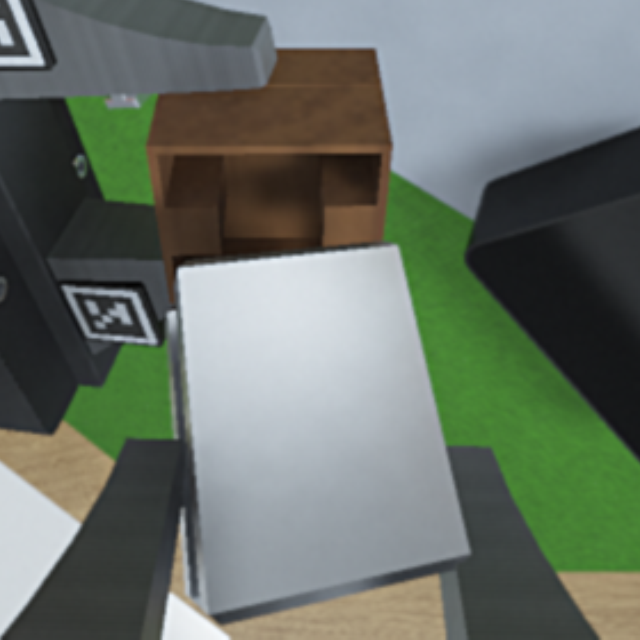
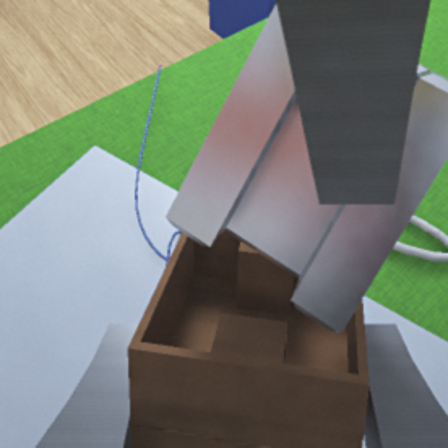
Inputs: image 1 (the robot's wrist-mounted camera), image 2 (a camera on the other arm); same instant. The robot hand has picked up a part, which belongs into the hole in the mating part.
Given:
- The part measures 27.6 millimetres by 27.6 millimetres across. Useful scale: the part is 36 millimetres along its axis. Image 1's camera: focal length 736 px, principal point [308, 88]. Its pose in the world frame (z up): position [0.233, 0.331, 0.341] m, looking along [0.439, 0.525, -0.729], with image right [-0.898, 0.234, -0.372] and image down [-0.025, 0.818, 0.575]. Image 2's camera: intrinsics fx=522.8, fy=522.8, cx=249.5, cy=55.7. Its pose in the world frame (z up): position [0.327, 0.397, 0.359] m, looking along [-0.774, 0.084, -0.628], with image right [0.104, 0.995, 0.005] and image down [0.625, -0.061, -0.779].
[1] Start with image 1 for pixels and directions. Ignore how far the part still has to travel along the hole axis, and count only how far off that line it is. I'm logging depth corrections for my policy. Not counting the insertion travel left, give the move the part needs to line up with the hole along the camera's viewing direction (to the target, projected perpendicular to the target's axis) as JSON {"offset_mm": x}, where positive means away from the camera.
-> {"offset_mm": -1}
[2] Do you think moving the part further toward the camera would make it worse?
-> No
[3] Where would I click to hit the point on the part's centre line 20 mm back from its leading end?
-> [294, 437]
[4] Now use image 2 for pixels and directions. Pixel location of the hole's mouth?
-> [260, 283]
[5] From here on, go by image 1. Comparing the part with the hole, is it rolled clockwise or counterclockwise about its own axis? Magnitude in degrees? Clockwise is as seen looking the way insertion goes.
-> 9.6° clockwise
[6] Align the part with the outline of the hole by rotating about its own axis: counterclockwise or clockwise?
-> counterclockwise
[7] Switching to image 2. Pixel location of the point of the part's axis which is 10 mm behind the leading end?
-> [297, 188]
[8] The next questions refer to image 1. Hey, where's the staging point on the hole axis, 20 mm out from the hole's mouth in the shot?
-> [269, 352]
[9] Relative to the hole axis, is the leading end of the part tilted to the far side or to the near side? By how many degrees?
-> 24.2° to the near side
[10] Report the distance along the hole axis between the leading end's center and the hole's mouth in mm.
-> 8 mm
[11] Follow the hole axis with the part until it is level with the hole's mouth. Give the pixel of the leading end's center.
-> [272, 235]
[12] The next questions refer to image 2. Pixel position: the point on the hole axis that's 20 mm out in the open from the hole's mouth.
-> [265, 173]
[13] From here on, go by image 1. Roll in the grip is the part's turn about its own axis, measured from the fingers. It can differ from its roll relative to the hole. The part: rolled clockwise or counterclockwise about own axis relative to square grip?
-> clockwise
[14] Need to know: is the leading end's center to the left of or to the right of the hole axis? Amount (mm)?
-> 0 mm
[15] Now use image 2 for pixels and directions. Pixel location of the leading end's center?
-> [268, 241]
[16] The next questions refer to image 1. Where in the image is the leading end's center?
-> [271, 279]
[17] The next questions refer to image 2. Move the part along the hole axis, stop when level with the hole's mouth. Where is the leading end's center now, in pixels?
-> [266, 283]
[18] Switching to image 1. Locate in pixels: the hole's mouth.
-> [271, 231]
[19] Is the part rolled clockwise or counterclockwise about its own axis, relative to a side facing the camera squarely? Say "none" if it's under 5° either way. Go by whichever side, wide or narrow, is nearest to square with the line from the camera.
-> clockwise
